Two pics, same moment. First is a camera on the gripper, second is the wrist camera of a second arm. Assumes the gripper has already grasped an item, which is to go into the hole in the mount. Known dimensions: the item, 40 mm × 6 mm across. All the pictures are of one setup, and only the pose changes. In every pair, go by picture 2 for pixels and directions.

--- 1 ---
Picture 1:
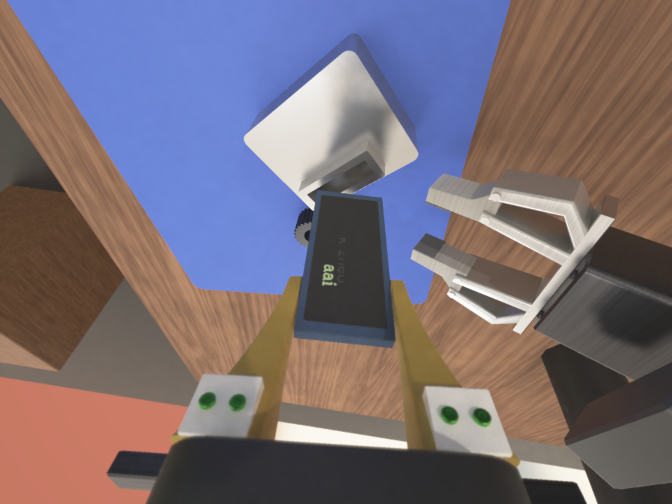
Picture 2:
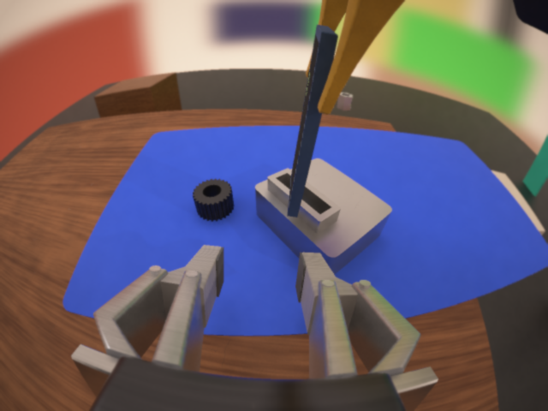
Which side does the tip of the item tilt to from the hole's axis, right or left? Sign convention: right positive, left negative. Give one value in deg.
-4.8
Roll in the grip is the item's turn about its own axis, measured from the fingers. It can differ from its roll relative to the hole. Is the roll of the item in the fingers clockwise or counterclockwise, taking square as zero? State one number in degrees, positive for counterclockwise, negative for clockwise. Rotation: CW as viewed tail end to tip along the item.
-6.0
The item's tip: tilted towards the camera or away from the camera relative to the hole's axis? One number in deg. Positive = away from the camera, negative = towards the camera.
3.1
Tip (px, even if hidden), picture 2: (294, 193)
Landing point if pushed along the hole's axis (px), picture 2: (293, 198)
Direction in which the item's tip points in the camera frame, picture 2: [-0.09, 0.67, 0.74]

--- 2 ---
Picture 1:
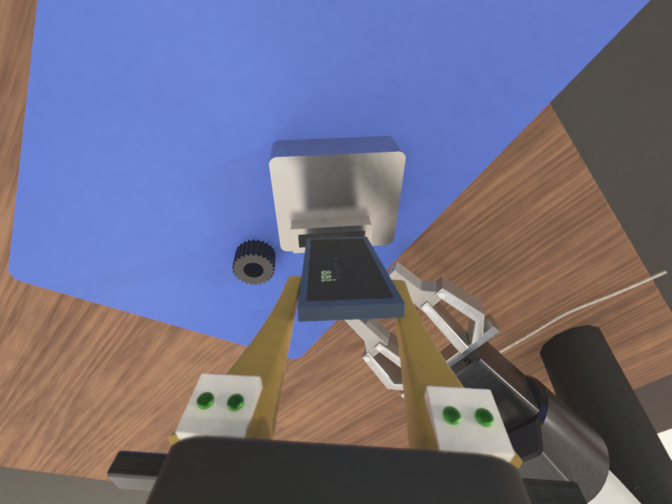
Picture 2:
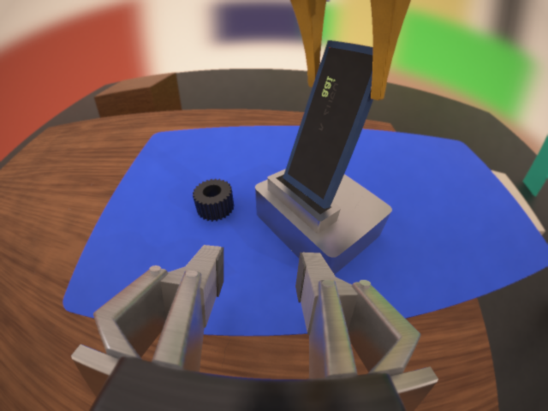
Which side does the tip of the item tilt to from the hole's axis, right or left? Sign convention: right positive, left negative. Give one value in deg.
-12.4
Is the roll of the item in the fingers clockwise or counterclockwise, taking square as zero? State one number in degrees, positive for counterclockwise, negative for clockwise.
2.2
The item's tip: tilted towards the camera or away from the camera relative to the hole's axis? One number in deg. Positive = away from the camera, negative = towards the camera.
-17.3
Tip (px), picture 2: (304, 192)
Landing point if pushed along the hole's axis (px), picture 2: (304, 194)
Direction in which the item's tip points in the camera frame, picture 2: [-0.28, 0.84, 0.46]

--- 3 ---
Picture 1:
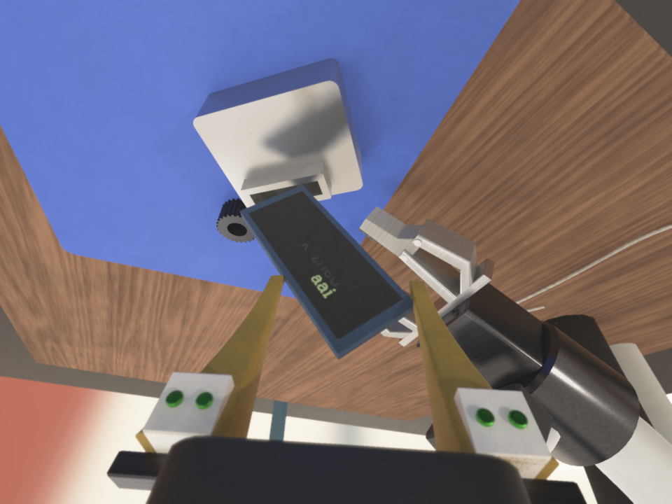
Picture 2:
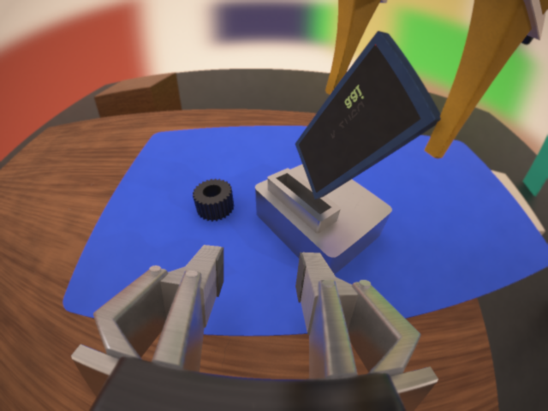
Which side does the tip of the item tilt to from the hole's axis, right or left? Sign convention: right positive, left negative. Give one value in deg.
-18.7
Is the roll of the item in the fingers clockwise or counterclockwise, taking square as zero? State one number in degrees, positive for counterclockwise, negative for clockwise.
0.3
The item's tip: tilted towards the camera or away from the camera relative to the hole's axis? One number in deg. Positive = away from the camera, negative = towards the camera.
29.7
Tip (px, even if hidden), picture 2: (308, 170)
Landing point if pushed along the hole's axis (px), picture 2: (306, 185)
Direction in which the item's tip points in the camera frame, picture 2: [-0.25, 0.23, 0.94]

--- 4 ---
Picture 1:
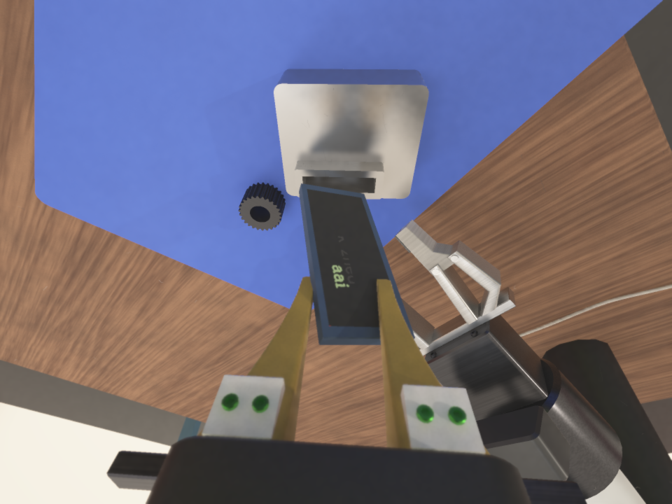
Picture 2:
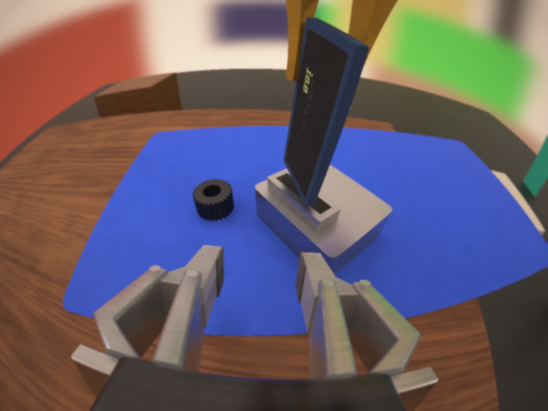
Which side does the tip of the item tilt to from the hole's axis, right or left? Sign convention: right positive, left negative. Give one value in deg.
-5.8
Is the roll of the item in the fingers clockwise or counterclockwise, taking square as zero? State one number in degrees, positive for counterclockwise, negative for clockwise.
-18.0
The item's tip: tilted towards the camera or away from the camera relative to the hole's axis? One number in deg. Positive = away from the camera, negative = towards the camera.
11.1
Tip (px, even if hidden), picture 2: (297, 181)
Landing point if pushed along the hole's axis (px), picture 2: (297, 189)
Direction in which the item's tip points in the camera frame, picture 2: [-0.09, 0.56, 0.82]

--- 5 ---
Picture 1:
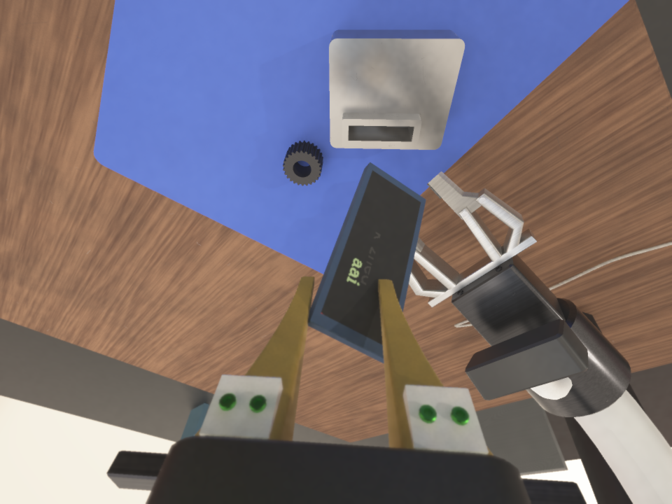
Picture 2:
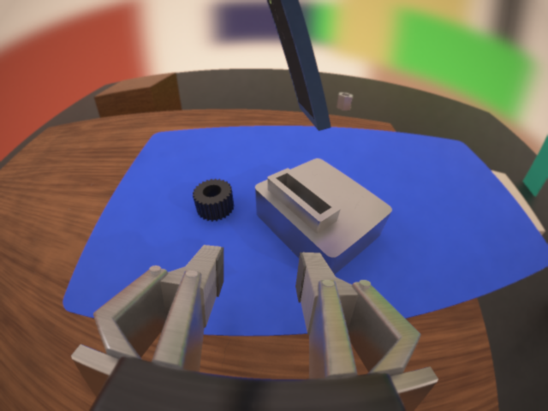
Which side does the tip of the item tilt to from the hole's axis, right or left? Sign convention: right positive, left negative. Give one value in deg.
18.1
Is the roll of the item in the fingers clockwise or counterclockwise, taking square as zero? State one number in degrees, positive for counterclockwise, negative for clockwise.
-28.6
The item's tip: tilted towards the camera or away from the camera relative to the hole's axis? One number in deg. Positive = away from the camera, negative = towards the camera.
-2.0
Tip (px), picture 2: (313, 117)
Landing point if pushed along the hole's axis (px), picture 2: (303, 199)
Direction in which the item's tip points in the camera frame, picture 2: [0.29, 0.75, 0.60]
